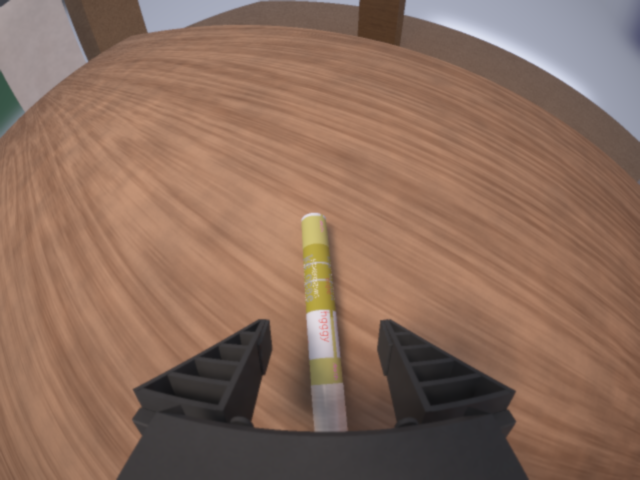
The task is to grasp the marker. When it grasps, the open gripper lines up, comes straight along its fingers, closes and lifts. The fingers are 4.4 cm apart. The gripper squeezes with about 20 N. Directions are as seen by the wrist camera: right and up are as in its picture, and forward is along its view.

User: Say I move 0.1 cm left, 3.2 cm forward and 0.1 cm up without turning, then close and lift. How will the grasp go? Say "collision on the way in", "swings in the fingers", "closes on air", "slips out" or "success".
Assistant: success

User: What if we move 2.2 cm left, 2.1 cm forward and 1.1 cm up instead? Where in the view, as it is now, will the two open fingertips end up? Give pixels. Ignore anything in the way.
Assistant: [234, 297] and [324, 299]

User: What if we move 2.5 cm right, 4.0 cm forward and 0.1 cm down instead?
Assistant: [329, 312] and [406, 310]

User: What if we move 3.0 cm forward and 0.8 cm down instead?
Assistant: [281, 330] and [365, 330]

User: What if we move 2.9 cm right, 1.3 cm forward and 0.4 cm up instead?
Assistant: [339, 318] and [431, 314]

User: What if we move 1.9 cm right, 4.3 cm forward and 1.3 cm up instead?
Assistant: [318, 287] and [396, 286]

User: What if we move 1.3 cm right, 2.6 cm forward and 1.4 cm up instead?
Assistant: [306, 290] and [394, 289]
